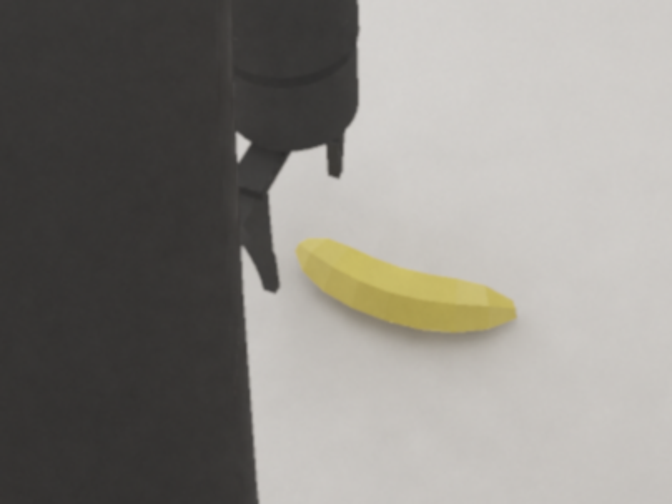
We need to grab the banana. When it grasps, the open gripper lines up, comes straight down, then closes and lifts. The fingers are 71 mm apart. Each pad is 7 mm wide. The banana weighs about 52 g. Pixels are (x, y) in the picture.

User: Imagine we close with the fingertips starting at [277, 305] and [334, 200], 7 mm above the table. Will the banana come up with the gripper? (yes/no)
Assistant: no
